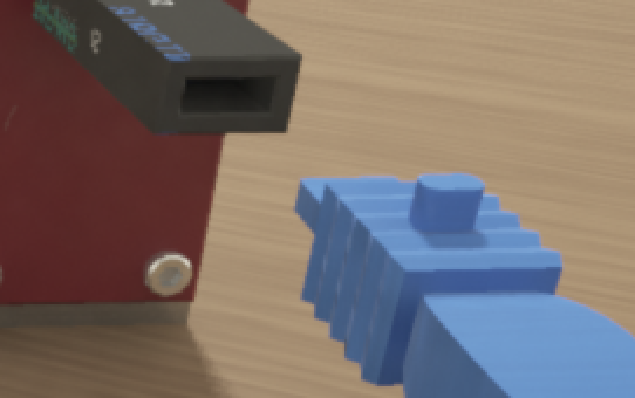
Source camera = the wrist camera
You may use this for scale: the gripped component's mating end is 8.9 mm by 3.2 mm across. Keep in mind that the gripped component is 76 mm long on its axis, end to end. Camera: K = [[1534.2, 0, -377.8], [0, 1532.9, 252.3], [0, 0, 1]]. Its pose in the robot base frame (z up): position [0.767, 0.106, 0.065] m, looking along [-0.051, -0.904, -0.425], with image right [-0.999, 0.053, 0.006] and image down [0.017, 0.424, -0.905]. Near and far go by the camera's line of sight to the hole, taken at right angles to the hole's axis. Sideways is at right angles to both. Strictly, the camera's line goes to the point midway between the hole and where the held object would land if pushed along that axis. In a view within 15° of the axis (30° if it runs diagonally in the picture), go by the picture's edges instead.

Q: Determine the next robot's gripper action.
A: Tilt the gripped component's back end 5 degrees toward the top of the picture, pivoting on its tip. Move the gripped component 4.1 mm nearer to the camera. Then push it straight in.

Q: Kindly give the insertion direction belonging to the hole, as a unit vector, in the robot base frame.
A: [0.00, -1.00, 0.00]

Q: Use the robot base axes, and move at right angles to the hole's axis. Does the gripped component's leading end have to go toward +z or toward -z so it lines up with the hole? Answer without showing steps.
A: +z

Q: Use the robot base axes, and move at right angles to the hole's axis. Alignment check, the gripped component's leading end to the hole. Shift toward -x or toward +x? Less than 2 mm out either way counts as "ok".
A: +x

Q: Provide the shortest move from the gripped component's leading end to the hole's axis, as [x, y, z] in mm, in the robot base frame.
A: [3.2, 0.0, 2.6]
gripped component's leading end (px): x=343, y=192
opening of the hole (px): x=229, y=96
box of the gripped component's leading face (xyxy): [294, 176, 392, 207]
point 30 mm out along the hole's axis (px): x=371, y=211
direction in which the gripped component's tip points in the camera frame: [0.00, -0.48, 0.88]
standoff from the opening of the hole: 19.5 mm
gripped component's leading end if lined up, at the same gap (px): x=315, y=166
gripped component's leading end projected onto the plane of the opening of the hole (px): x=254, y=120
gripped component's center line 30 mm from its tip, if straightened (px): x=531, y=345
